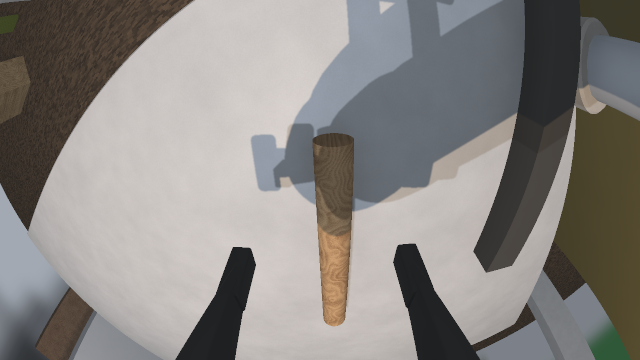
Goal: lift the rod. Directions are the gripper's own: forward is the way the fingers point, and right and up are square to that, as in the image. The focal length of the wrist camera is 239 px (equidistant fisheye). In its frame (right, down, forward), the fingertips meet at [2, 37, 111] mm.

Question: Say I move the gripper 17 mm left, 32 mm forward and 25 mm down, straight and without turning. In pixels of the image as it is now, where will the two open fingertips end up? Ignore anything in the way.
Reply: [247, 245] and [351, 245]

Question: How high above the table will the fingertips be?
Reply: 29 mm

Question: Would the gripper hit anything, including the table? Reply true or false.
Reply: false
